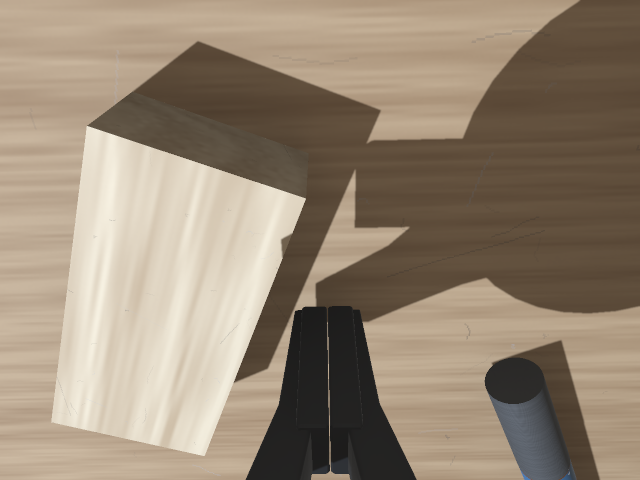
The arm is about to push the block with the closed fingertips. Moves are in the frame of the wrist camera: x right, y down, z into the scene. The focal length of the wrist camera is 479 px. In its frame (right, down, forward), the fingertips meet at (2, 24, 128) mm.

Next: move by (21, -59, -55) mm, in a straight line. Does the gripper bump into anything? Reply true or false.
false

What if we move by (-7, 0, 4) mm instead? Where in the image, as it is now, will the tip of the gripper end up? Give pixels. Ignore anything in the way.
(301, 325)

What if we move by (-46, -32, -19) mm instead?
(125, 200)
